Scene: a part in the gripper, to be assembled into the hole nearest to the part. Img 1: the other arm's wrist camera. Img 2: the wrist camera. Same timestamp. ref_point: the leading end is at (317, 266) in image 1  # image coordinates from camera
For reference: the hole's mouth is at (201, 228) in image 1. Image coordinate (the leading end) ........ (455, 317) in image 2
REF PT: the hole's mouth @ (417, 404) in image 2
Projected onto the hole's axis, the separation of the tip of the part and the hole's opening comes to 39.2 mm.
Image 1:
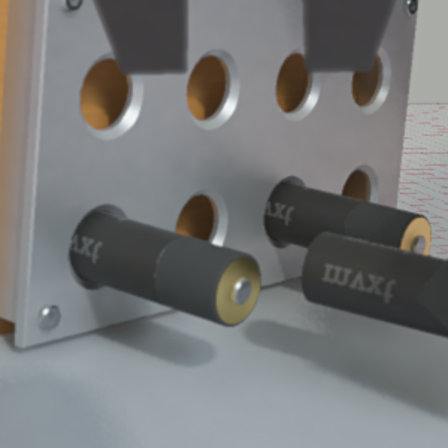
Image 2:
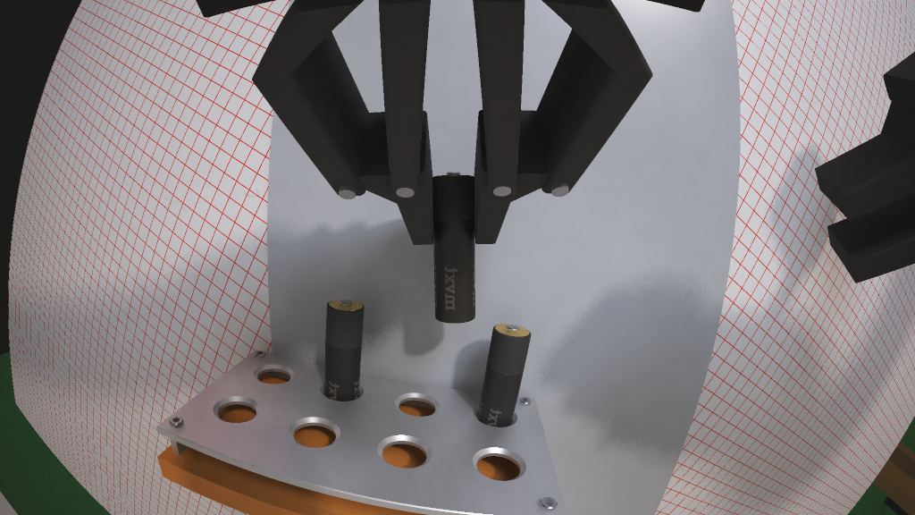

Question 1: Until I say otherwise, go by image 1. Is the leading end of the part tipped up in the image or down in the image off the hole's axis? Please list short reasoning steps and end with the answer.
Leading end at (317, 266)
20 mm back along its center line: (409, 289)
If it were straight, that would be at (402, 291)
The difference has a component of 3.7 px up in the image
At about 5.28 px/mm, that's 3.7 / 5.28 = 0.7 mm
Its tail end leans asin(0.7 / 20) = 2° that way, so its leading end points down in the image
Answer: down

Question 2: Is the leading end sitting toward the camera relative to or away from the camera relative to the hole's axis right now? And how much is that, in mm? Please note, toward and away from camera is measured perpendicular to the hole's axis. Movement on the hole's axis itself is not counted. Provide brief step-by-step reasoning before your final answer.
Image 1: leading end at (317, 266), hole at (201, 228)
Image 2: leading end at (455, 317), hole at (417, 404)
Let g be the gap along the axis, d the offset away from image 1's camera, and s the offset downward in image 1
s ≈ 1.2 mm
In image 1 it looks 24.2 mm out along the axis: 0.78 g + 0.63 d = 24.2
In image 2 it looks 9.8 mm across the axis (right is positive): -0.93 d + 0.37 s = 9.8
Solving: g = 39.2 mm, d = -10.1 mm
Answer: toward, 10.1 mm

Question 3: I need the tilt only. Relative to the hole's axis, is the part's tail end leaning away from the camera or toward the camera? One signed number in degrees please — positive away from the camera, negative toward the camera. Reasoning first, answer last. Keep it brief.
Leading end at (317, 266)
20 mm back along its center line: (409, 289)
If it were straight, that would be at (402, 291)
The difference has a component of 7.6 px away from the camera
At about 2.61 px/mm, that's 7.6 / 2.61 = 2.9 mm
Its tail end leans asin(2.9 / 20) = 8° that way, so its leading end points toward the camera
Answer: 8
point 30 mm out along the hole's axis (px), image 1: (308, 258)
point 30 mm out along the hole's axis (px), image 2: (425, 335)
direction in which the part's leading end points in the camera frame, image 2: [0.01, 0.99, 0.15]
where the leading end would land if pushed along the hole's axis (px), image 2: (441, 410)
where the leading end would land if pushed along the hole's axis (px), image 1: (172, 225)
